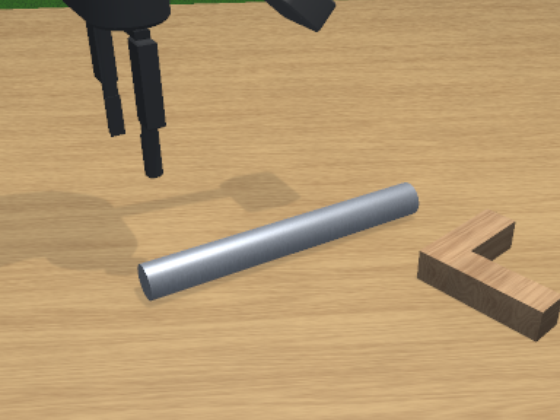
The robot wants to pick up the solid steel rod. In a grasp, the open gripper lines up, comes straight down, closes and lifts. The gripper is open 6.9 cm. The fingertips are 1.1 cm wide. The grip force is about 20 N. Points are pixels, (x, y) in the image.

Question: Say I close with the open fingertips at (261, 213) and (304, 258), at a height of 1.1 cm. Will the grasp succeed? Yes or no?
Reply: Yes
